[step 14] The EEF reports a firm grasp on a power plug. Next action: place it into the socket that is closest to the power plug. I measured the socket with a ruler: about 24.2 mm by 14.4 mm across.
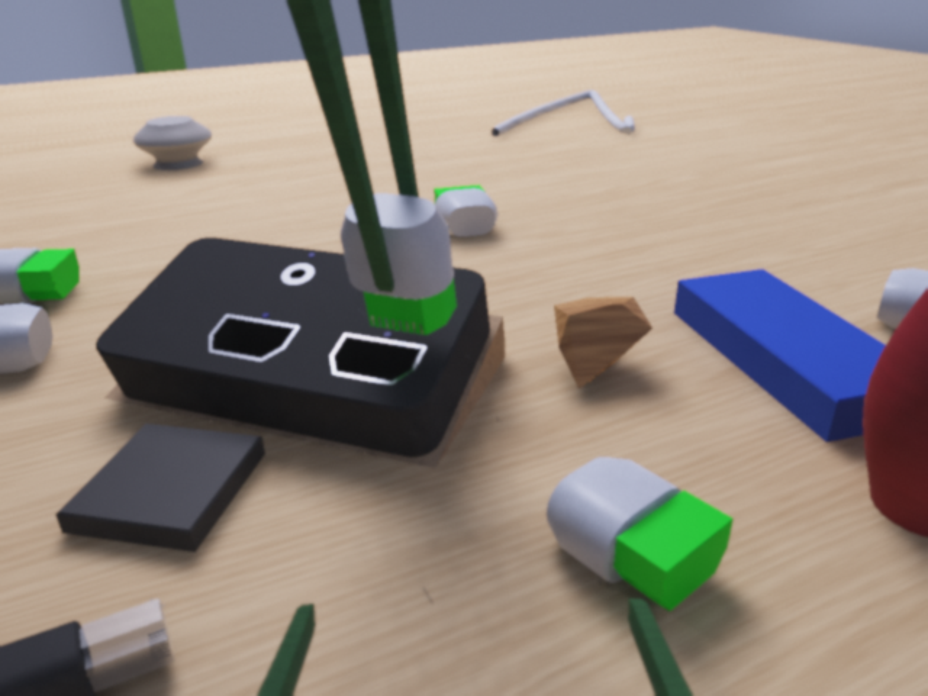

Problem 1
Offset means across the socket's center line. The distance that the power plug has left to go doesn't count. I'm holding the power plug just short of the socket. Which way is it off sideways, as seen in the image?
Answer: Right.

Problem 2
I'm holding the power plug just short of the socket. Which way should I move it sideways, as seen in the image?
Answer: Left.

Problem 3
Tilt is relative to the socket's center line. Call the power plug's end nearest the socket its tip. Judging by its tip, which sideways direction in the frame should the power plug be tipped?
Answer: Right

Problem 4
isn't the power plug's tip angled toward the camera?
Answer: yes

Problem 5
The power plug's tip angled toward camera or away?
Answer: toward

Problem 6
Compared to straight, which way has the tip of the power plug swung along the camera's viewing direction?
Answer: Toward the camera

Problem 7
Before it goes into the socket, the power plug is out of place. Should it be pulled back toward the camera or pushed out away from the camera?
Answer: Pulled back
